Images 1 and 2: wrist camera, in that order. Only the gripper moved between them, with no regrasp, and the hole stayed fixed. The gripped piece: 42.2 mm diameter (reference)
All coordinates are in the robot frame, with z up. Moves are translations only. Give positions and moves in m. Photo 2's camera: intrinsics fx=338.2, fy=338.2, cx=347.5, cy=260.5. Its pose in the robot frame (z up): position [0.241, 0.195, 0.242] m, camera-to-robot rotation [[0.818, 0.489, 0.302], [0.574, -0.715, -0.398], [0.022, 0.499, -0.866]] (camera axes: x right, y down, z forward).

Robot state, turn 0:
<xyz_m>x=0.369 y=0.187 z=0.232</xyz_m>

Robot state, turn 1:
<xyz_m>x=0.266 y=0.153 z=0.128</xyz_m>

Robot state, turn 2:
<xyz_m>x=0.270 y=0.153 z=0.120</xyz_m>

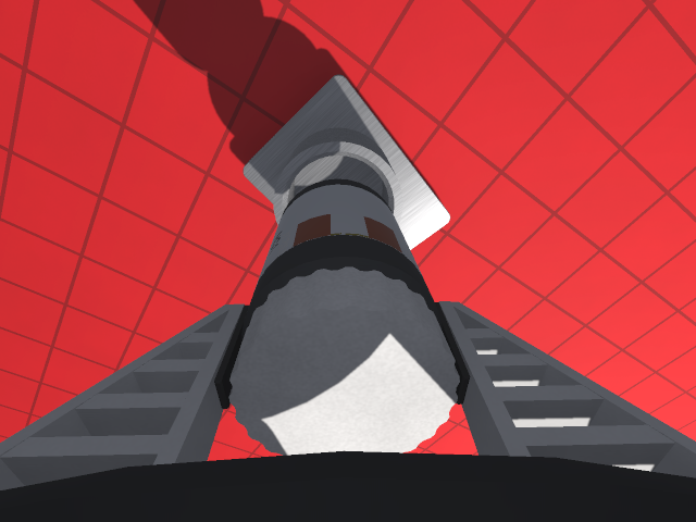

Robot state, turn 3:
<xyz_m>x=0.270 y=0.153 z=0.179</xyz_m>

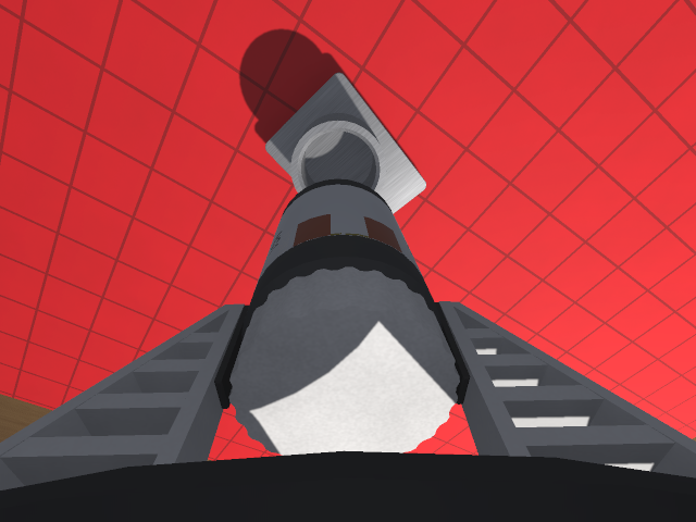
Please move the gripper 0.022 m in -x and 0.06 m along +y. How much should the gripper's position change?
x=-0.022 y=0.060 z=0.000
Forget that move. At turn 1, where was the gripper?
x=0.266 y=0.153 z=0.128
